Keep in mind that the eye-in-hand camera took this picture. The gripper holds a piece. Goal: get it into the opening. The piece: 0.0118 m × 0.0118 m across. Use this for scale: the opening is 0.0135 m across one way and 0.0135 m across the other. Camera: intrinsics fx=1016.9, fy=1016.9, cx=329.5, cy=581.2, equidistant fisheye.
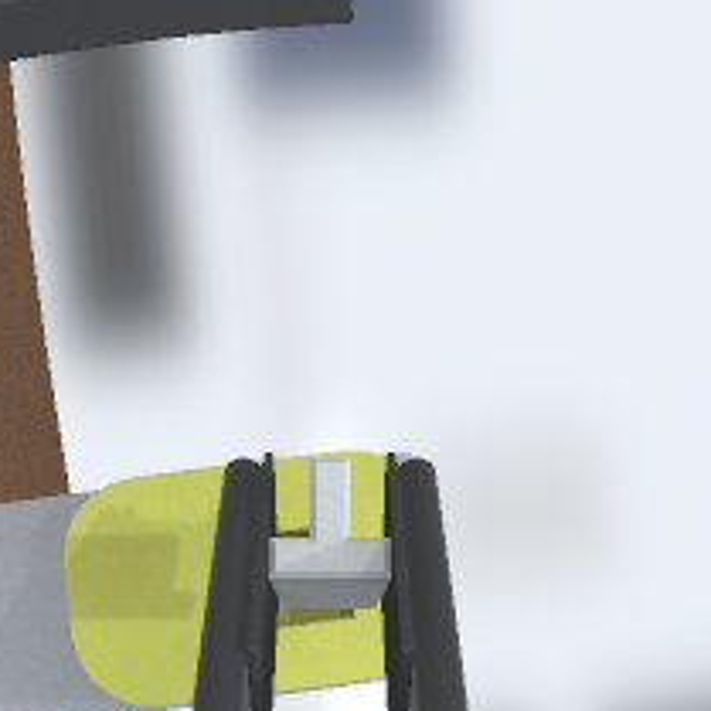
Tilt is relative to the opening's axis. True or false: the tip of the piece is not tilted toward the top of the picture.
True
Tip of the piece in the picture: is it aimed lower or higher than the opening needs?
lower
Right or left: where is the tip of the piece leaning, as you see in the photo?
right
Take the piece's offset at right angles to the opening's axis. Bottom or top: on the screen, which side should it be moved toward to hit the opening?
bottom
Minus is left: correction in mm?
-3.2 mm
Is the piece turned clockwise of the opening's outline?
Yes.
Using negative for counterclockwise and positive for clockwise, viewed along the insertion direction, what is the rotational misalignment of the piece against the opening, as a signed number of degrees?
+7.7°
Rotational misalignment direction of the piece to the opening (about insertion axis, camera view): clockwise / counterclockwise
clockwise
